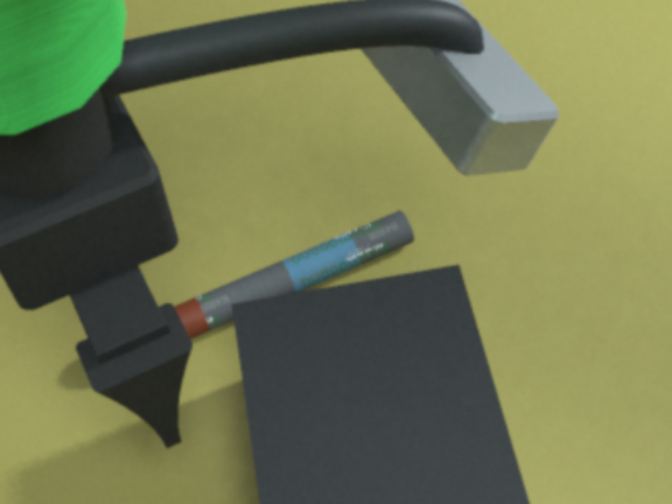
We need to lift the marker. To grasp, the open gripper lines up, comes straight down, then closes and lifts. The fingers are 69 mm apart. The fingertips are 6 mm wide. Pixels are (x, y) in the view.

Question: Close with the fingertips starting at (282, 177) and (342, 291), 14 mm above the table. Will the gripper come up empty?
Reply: Yes
